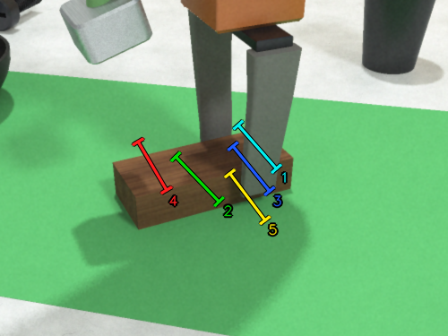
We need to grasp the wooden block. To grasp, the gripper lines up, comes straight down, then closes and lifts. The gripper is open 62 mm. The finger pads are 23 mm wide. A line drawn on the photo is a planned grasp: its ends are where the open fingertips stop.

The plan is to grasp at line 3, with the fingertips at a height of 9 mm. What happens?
It's held firmly, and lifts cleanly.
